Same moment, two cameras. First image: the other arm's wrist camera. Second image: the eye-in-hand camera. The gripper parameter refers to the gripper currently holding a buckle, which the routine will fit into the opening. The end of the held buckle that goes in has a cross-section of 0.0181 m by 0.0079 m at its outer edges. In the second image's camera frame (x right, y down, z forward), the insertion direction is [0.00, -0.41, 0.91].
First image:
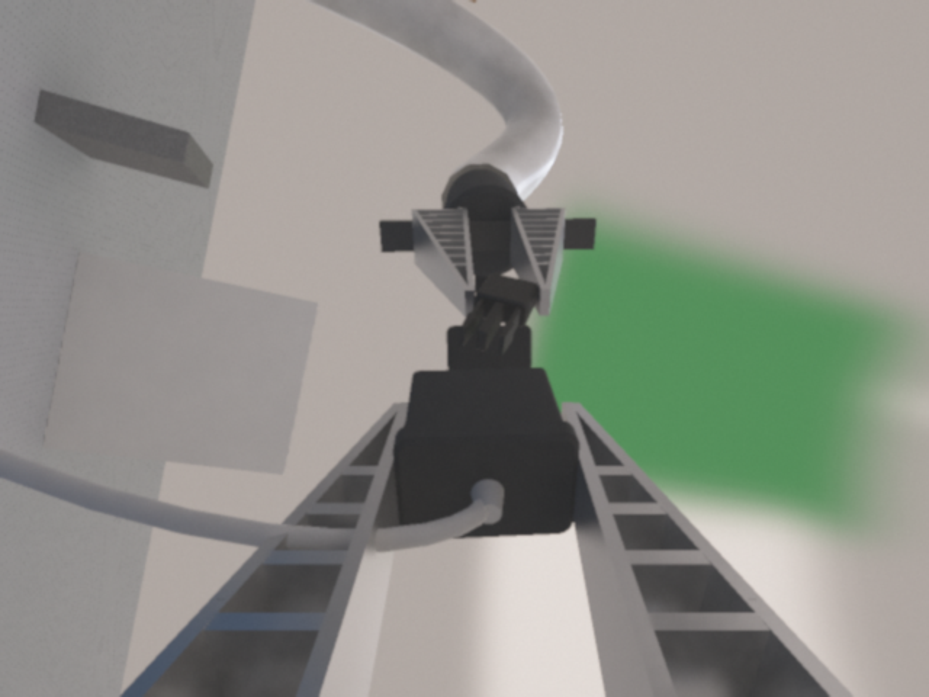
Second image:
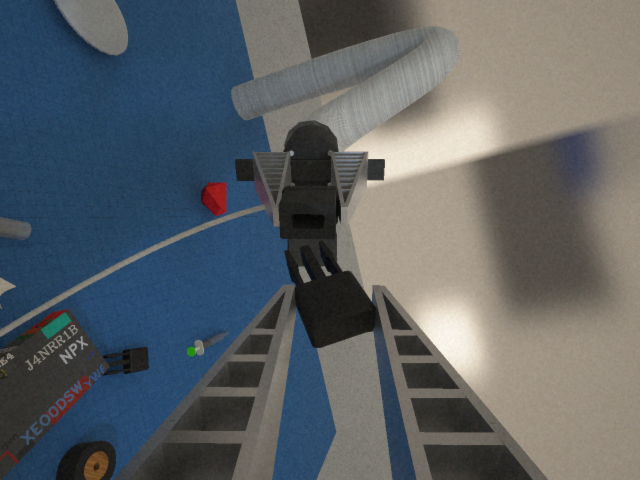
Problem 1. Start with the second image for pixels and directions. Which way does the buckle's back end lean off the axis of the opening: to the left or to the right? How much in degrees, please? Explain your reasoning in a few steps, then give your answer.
Tip at (305, 253)
30 mm back along its center line: (328, 297)
If it were straight, that would be at (298, 291)
The difference has a component of 31.4 px to the right
At about 2.96 px/mm, that's 31.4 / 2.96 = 10.6 mm
Its back end leans asin(10.6 / 30) = 21° that way, so its tip points to the left
So: 21° right
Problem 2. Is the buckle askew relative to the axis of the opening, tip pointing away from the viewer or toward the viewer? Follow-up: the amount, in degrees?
3° toward
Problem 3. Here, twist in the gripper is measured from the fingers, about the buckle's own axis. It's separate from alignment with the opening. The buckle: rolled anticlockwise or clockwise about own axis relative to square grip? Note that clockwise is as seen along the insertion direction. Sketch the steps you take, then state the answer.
Across its tip, its midline runs from (285, 258) to (323, 248)
Square in the fingers, that would run from (285, 256) to (324, 250)
So it's rolled about 6° anticlockwise
So: Anticlockwise
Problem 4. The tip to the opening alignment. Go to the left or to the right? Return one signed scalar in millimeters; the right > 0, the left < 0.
-1.6
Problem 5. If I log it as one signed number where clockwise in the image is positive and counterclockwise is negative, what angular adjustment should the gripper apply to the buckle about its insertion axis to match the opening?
7°
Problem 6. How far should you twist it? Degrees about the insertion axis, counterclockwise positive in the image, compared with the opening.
-7
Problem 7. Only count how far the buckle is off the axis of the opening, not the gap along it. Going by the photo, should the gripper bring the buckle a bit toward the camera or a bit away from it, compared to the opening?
A bit away from the camera, 8.7 mm.
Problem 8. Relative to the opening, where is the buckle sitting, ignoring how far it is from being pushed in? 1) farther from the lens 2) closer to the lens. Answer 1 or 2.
2
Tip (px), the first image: (481, 341)
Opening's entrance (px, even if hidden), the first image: (479, 407)
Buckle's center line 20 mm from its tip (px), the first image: (496, 316)
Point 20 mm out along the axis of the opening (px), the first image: (476, 371)
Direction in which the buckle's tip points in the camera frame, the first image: [-0.28, 0.51, -0.81]
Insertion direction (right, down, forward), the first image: [0.06, 0.43, -0.90]
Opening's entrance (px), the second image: (307, 221)
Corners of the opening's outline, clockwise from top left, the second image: (290, 214), (324, 214), (324, 228), (291, 228)
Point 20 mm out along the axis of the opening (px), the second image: (304, 235)
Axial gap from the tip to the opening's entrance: 59.2 mm
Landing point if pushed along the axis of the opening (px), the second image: (313, 207)
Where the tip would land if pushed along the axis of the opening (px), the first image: (493, 435)
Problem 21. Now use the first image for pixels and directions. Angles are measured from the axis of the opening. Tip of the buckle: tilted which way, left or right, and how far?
20° to the left
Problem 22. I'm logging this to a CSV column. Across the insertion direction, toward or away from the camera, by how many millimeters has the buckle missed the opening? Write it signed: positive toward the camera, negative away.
-8.5
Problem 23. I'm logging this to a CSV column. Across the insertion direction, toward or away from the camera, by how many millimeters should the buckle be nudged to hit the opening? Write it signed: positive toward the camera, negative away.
8.5
